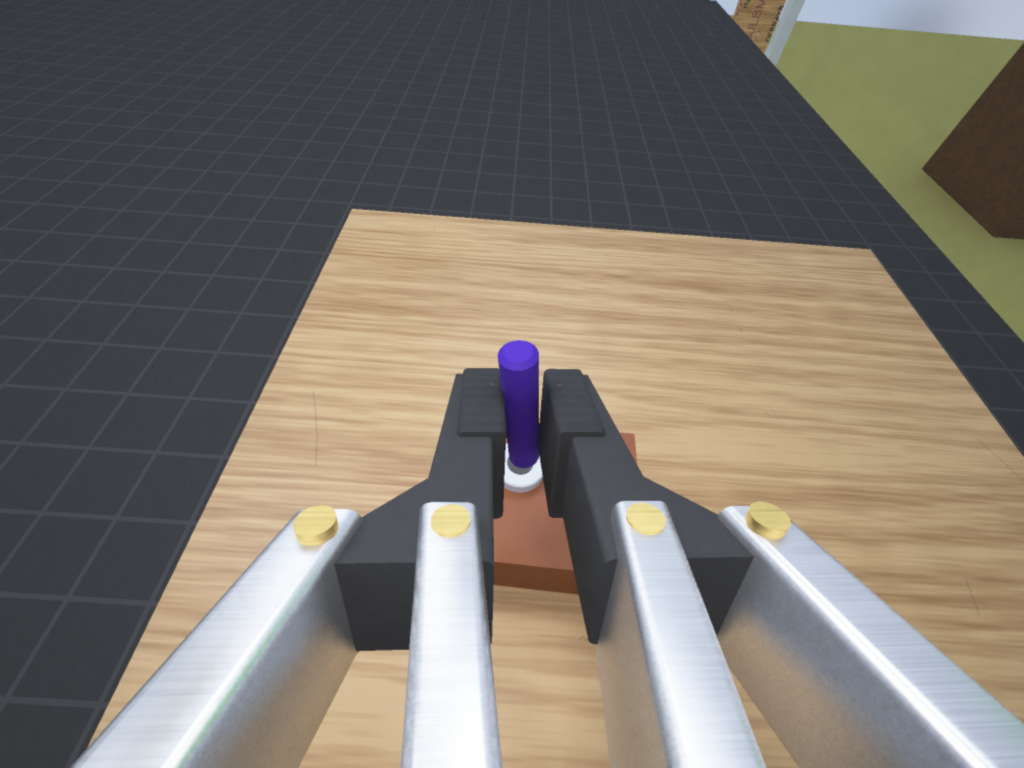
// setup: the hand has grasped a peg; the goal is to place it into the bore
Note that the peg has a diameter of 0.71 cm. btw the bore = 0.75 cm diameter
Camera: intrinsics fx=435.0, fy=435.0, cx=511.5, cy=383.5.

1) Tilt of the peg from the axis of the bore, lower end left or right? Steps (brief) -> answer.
Lower end at (524,456)
30 mm back along its center line: (519,373)
If it were straight, that would be at (537,378)
The difference has a component of 18.2 px left
At about 5.57 px/mm, that's 18.2 / 5.57 = 3.3 mm
Its top leans asin(3.3 / 30) = 6° that way, so its lower end points right
=> Right
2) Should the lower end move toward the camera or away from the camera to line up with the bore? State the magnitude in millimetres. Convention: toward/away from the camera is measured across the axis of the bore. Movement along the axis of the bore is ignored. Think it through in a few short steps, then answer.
Lower end at (524,456), bore at (520,462)
Gap along the axis ≈ 18.0 mm
Pushed straight in, it lands at (518,488)
Its miss has a component of 25.8 px toward the camera
Scale that way ≈ 3.38 px/mm
Offset = 25.8 / 3.38 = 7.6 mm
=> Away, 7.6 mm
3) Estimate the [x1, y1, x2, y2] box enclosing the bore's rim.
[506, 450, 533, 474]
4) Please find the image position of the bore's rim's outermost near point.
(518,474)
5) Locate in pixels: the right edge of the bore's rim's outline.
(533,464)
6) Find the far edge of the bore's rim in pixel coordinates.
(522,450)
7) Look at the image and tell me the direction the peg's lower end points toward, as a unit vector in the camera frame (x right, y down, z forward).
[0.05, 0.63, 0.78]
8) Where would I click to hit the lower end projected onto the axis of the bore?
(525,428)
